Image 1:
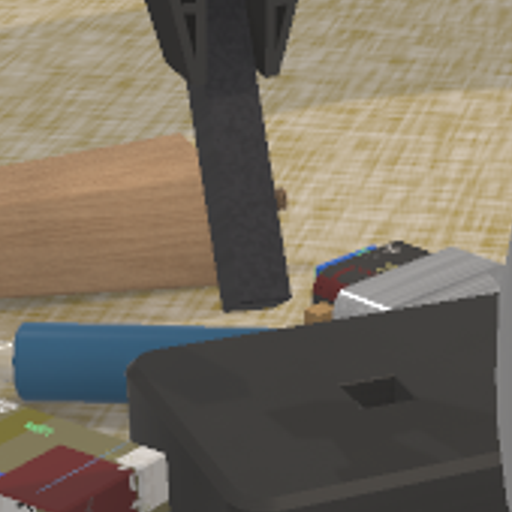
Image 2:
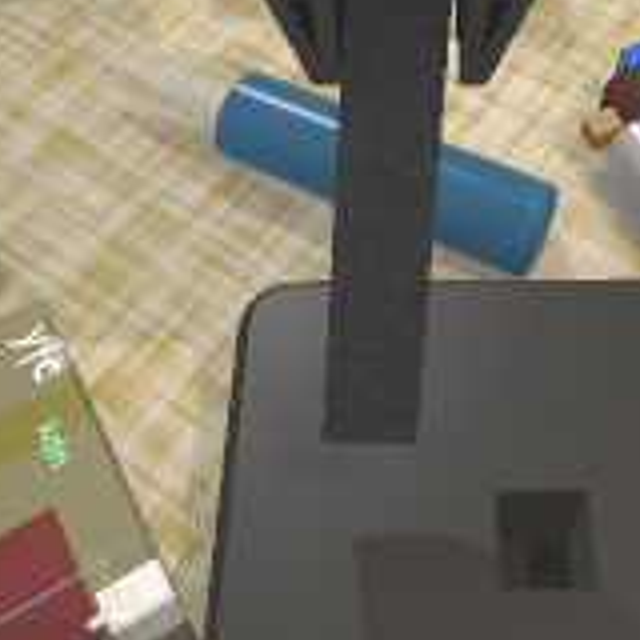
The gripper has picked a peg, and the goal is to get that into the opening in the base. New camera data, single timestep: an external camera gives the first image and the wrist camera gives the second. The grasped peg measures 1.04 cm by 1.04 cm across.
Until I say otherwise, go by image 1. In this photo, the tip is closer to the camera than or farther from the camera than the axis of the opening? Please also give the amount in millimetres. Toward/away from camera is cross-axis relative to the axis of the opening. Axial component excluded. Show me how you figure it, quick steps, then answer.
Image 1: tip at (257, 306), opening at (378, 391)
Image 2: tip at (369, 417), opening at (545, 538)
Let g be the gap along the axis, d the offset away from image 1's camera, and s the offset to the right in image 1
s ≈ -22.8 mm
In image 1 it looks 16.2 mm out along the axis: 0.9 g + 0.43 d + 0.01 s = 16.2
In image 2 it looks 5.2 mm out along the axis: 0.33 g + 0.94 d + 0.01 s = 5.2
Solving: g = 18.6 mm, d = -0.8 mm
=> closer, 0.8 mm
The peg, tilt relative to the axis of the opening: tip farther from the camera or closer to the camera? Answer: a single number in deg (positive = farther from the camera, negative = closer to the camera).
-31
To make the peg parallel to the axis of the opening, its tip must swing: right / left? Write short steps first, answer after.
Tip at (257, 306)
50 mm back along its center line: (216, 47)
If it were straight, that would be at (247, 49)
The difference has a component of 36.1 px left
At about 5.52 px/mm, that's 36.1 / 5.52 = 6.5 mm
Its top leans asin(6.5 / 50) = 7° that way, so its tip points right
=> left
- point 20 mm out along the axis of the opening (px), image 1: (377, 297)
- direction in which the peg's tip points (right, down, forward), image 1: [0.16, 0.99, -0.01]
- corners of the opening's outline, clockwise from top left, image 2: (496, 492), (586, 491), (596, 586), (502, 588)
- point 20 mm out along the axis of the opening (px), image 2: (563, 476)
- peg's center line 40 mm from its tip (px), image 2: (390, 86)
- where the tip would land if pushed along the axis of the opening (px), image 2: (372, 479)
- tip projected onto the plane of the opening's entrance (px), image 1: (260, 395)
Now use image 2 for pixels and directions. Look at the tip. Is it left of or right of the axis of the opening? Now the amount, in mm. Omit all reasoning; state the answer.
left, 22.4 mm
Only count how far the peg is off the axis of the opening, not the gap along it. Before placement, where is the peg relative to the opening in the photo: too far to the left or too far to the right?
It's too far to the left.
